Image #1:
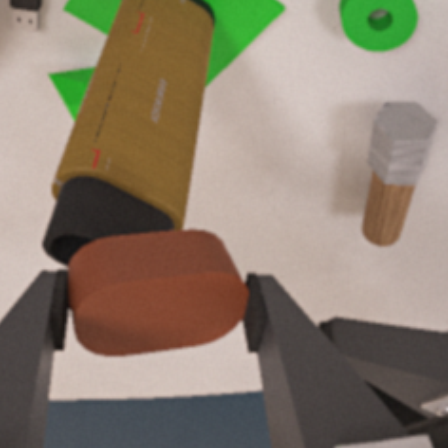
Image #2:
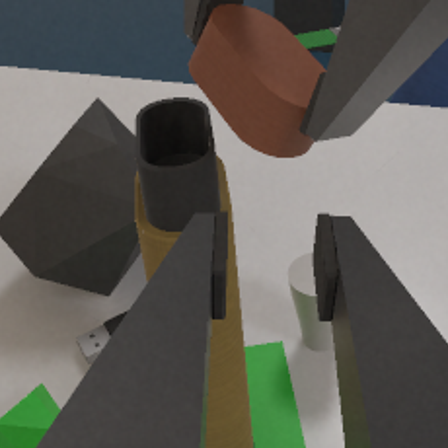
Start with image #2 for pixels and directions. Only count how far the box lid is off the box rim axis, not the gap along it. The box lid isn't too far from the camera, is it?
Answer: No, it isn't.
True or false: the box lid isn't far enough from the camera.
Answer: True
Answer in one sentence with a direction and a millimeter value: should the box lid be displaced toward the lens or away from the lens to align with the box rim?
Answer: It should be displaced 3.3 mm away from the lens.
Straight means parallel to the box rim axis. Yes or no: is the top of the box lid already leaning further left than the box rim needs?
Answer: no
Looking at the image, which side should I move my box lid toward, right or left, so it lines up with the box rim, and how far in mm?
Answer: Left, 18.9 mm
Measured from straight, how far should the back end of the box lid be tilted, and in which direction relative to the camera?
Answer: 9°, away from the camera
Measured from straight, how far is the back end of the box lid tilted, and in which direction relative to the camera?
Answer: 9°, toward the camera
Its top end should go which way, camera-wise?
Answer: Away from the camera.
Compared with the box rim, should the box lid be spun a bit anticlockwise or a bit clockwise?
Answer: clockwise
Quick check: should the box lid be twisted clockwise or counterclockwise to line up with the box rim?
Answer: clockwise
